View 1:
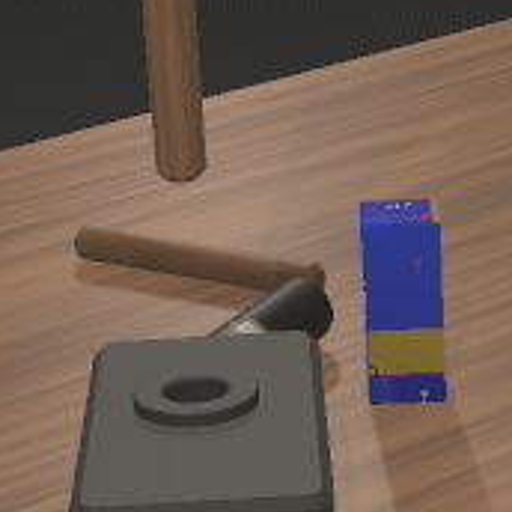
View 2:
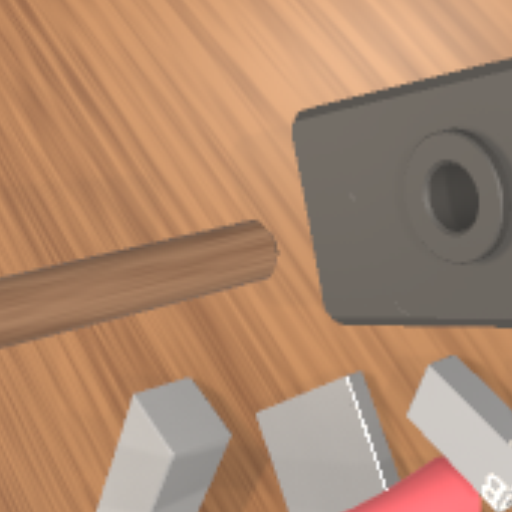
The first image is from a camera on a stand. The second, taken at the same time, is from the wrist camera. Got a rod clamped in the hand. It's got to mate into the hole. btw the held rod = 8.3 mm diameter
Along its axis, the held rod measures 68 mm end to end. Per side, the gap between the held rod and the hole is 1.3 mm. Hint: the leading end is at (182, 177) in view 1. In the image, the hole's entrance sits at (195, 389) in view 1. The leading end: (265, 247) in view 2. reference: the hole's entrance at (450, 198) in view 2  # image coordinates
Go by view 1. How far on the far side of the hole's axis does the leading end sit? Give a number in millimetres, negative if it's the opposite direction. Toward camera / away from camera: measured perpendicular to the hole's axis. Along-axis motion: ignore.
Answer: -1

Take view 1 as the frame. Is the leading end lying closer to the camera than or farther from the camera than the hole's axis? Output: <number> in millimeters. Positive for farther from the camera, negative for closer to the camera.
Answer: -1

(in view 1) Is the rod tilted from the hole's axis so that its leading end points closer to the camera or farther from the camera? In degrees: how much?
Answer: 0 degrees

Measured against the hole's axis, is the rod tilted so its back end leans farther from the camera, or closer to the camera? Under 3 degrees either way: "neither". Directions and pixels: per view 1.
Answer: neither
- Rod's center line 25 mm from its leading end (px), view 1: (170, 27)
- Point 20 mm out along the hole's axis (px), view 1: (186, 277)
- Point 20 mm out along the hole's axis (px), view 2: (360, 220)
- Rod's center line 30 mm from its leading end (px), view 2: (73, 295)
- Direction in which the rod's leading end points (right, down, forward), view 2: [0.91, -0.20, 0.37]
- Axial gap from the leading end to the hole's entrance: 38 mm
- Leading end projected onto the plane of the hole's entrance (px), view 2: (447, 201)
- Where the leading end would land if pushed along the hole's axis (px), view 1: (198, 390)

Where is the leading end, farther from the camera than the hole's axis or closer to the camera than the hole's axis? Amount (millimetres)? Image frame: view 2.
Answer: Farther, 1 mm
